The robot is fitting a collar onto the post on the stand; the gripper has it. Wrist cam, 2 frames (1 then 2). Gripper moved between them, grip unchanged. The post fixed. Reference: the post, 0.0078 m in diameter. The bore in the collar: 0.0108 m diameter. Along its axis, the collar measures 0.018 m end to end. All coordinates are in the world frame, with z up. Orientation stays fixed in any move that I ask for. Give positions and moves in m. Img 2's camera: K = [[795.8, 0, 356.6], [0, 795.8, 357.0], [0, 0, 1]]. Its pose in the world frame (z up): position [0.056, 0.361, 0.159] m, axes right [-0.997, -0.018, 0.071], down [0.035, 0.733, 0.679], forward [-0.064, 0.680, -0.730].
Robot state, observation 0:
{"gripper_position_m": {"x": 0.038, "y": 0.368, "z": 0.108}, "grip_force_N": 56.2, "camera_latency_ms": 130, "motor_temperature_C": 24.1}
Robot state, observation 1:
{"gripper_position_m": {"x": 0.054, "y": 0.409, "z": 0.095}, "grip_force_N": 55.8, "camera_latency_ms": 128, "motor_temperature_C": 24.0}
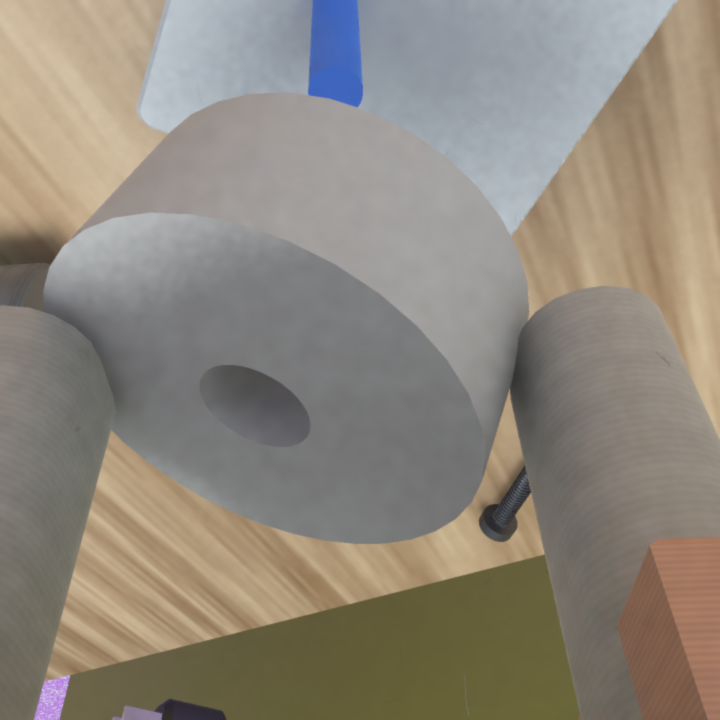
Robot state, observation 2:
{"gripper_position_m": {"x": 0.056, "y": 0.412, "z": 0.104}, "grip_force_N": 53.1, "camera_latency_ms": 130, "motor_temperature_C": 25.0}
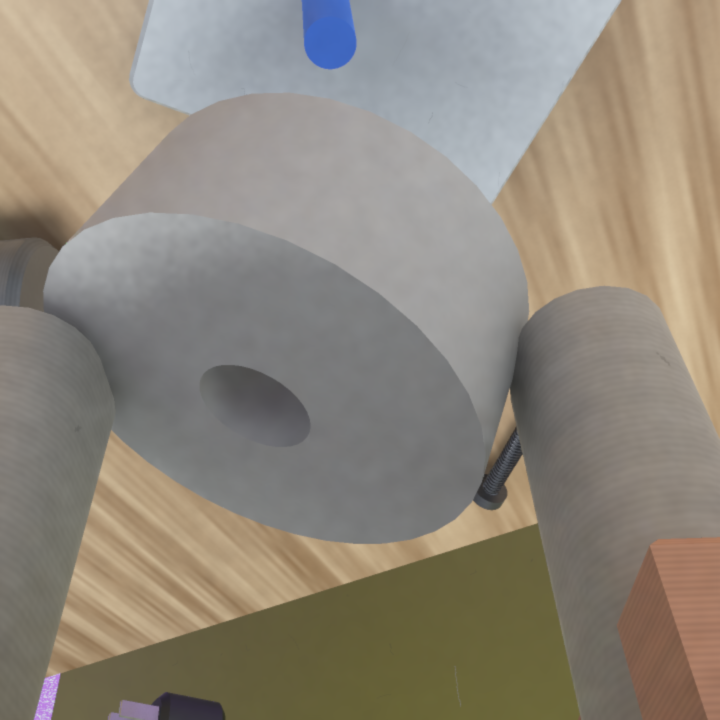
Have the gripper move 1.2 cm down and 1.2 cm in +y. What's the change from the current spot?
{"x": 0.000, "y": 0.012, "z": -0.012}
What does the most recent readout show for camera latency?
130 ms
